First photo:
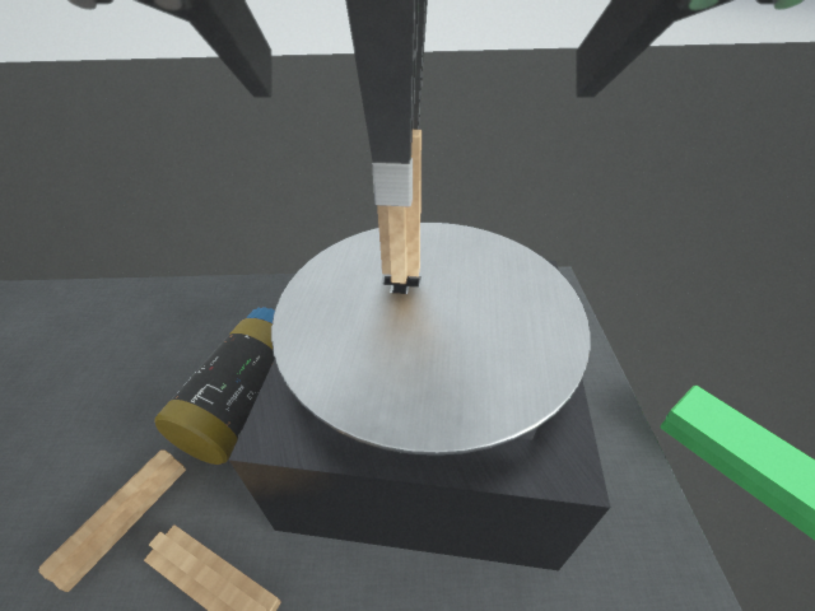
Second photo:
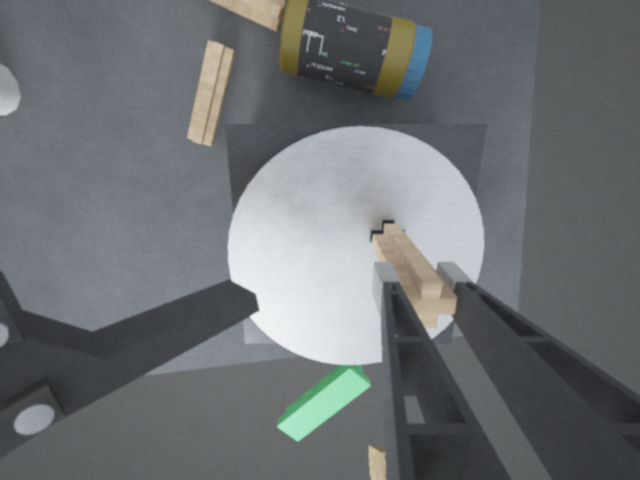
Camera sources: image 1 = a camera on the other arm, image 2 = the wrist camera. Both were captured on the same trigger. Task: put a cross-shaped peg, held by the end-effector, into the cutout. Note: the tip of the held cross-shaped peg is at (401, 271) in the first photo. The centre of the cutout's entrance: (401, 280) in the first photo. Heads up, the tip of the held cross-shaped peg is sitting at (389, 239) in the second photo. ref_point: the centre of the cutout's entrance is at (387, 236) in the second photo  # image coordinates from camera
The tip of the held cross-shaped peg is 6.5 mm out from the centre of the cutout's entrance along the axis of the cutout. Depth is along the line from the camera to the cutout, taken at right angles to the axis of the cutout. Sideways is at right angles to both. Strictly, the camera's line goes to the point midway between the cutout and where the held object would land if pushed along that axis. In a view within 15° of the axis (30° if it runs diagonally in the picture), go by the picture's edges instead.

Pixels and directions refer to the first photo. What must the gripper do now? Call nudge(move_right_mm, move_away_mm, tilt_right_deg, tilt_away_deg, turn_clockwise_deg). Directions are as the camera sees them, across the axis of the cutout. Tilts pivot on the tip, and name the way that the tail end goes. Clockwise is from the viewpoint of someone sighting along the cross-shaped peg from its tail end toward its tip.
nudge(-0.1, 0.1, 0, 0, 0)
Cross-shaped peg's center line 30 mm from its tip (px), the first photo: (399, 226)
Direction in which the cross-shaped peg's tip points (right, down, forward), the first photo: [0.02, 0.73, 0.68]
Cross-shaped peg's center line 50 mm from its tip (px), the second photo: (410, 275)
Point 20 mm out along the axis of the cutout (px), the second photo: (394, 247)
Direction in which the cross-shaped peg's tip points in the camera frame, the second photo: [-0.01, -0.35, 0.94]
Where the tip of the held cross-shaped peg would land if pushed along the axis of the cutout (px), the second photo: (387, 236)
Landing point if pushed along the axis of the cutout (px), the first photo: (401, 280)
